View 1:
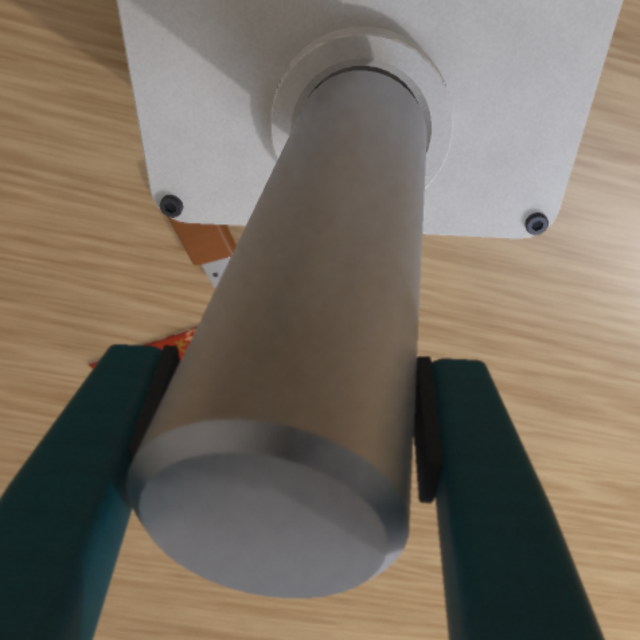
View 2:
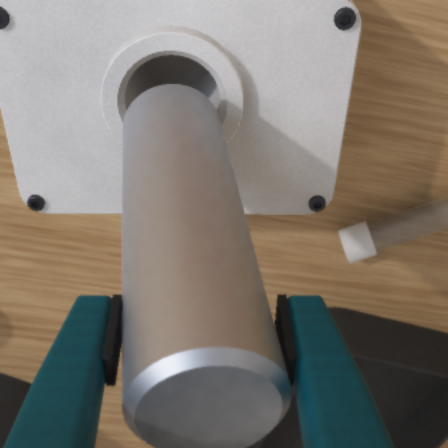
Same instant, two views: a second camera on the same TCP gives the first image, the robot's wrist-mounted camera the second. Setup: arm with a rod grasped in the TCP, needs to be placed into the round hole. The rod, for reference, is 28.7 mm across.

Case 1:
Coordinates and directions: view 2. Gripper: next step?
Tilt the rod's back end 6 degrees to the left, pivoting on its tip. Move the rod 3 mm toward the viewer. Then slide it straight in.
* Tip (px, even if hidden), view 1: (362,135)
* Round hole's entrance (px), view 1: (361,133)
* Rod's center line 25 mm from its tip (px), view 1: (349,185)
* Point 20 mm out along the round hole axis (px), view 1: (361,170)
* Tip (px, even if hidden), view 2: (171,127)
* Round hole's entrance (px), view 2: (172,104)
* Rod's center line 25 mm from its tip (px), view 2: (177,172)
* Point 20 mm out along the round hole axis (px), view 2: (169,136)
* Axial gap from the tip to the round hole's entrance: 9 mm
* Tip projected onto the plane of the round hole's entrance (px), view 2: (172,114)
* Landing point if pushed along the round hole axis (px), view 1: (362,120)
